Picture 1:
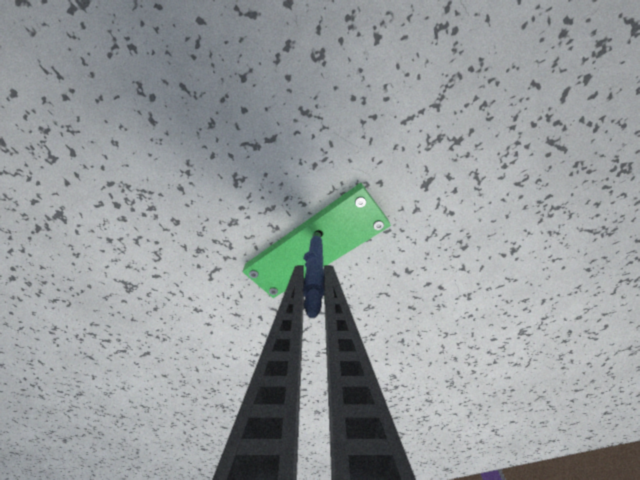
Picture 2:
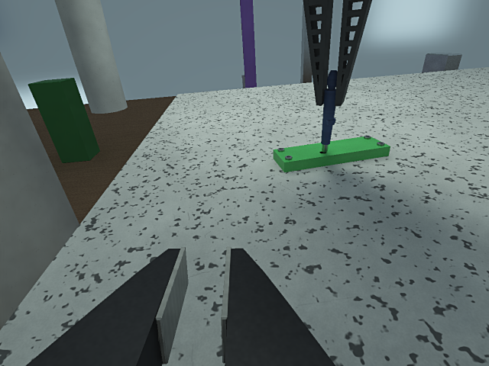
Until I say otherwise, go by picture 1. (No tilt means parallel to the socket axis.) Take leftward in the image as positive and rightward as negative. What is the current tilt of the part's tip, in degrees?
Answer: -2°
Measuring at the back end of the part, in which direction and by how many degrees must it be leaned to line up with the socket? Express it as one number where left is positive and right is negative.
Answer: -2°
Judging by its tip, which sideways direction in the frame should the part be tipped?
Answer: Left
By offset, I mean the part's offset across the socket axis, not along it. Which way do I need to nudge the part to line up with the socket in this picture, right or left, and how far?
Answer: Right, 1 mm
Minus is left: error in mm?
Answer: -1 mm
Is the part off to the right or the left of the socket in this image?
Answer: The left
